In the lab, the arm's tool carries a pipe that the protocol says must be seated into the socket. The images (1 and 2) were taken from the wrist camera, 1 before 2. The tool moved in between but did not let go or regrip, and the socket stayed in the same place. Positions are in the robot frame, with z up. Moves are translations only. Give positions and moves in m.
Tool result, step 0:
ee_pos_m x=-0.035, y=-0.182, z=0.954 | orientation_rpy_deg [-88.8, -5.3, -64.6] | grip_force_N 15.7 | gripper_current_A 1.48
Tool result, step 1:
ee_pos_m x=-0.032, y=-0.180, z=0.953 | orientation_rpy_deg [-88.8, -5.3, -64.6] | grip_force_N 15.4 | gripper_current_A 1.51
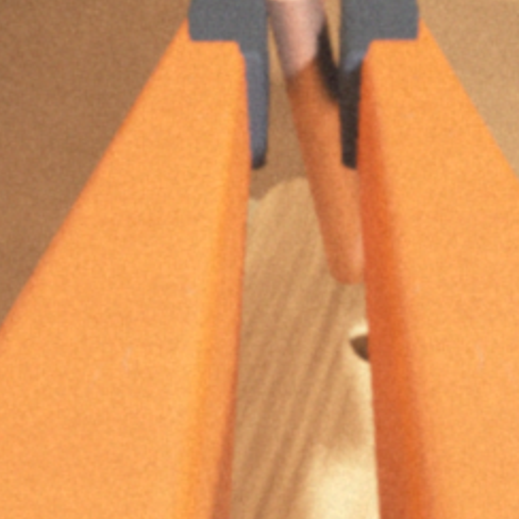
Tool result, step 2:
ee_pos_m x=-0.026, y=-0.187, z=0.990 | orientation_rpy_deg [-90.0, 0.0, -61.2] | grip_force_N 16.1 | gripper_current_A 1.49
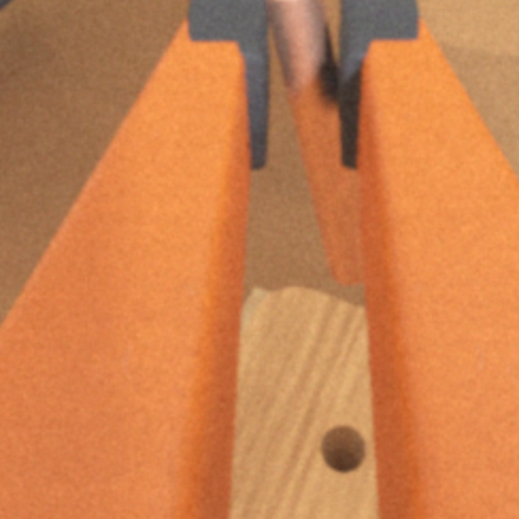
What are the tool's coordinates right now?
x=-0.026, y=-0.187, z=0.990
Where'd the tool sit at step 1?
x=-0.032, y=-0.180, z=0.953
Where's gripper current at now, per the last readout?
1.49 A
